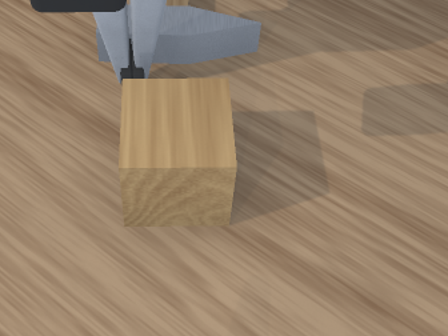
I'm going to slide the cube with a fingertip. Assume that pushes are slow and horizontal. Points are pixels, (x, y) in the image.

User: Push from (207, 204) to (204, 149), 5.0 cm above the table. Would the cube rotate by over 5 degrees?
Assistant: Yes
